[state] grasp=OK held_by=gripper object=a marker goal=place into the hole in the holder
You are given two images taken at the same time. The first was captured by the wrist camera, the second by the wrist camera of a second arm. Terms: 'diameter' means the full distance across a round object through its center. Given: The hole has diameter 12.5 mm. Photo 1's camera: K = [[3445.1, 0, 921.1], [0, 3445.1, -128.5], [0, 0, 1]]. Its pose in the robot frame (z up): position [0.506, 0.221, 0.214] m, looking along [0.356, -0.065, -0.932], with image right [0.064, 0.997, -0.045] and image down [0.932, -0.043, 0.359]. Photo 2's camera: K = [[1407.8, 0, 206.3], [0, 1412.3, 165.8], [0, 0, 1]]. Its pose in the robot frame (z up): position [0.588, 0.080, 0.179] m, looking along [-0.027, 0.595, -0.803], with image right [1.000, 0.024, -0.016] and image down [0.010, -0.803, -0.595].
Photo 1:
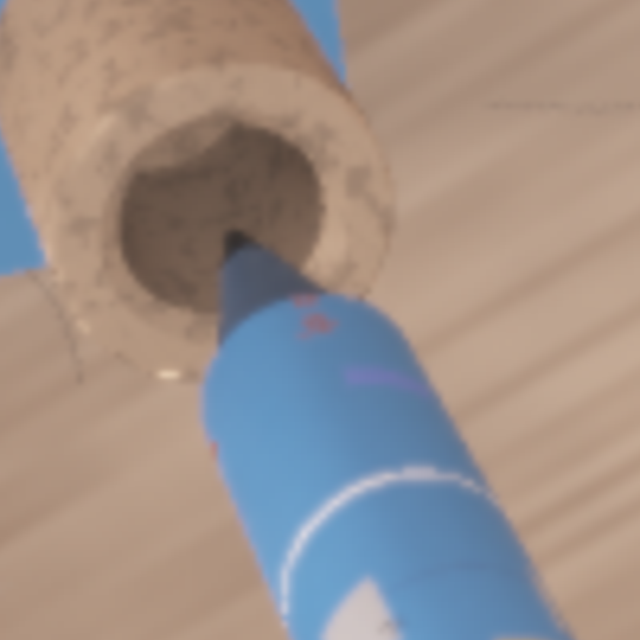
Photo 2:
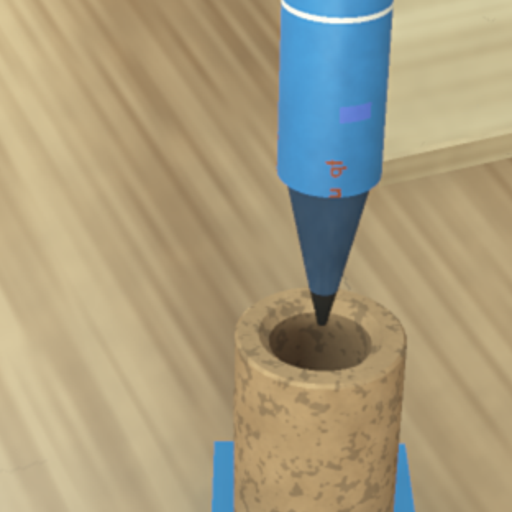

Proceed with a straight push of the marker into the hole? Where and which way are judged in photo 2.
Yes. It's lined up and straight, so slide it straight in.
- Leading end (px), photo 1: [233, 237]
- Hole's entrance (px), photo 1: [226, 227]
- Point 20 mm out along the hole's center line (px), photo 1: [298, 372]
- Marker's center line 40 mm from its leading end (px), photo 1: [394, 565]
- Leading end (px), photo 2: [321, 323]
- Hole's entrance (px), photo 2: [320, 333]
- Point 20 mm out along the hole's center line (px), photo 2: [326, 188]
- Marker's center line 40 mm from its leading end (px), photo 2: [336, 13]
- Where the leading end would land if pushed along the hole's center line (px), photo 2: [321, 332]
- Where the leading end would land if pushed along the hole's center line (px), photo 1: [229, 228]
